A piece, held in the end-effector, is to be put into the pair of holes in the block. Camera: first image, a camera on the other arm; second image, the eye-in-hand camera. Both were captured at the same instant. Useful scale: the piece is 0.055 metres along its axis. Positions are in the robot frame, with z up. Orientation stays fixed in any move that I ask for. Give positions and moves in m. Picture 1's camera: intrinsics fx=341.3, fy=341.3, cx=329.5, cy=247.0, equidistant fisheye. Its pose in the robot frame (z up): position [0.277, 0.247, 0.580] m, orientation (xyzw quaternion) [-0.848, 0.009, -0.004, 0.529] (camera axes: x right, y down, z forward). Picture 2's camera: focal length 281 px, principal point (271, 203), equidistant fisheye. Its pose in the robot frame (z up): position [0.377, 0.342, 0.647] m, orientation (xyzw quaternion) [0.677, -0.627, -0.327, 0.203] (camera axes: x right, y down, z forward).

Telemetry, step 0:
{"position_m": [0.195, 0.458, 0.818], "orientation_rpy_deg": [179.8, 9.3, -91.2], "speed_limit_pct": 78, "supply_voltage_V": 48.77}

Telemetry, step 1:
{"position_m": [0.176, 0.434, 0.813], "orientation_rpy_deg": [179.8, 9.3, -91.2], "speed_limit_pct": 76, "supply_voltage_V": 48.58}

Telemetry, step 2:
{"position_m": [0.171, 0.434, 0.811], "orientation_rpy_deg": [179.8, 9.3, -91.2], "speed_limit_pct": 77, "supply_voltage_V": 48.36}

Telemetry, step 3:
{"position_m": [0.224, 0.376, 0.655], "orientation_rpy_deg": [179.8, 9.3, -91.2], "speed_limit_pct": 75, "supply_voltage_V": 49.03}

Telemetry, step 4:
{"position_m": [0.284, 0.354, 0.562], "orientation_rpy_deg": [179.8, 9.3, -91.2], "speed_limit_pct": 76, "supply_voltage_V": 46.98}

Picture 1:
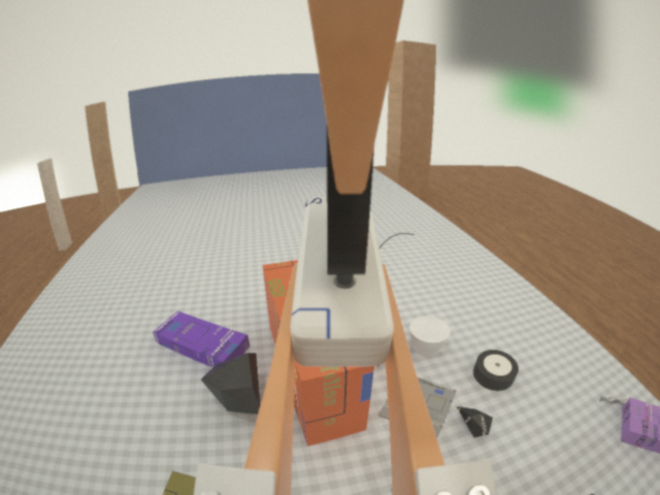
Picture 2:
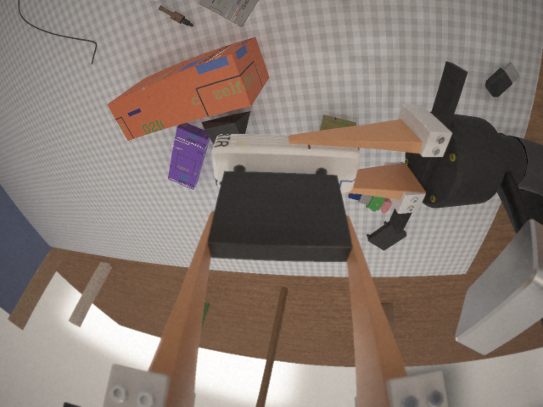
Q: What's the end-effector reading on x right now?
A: 0.284 m

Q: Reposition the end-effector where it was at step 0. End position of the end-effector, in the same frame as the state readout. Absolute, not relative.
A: [0.195, 0.458, 0.818]

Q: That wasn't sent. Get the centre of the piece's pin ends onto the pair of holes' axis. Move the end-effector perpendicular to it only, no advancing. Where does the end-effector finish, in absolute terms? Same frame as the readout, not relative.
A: [0.284, 0.354, 0.562]

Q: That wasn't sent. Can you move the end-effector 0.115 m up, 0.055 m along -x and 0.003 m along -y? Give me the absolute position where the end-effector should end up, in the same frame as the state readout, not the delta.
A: [0.229, 0.351, 0.677]
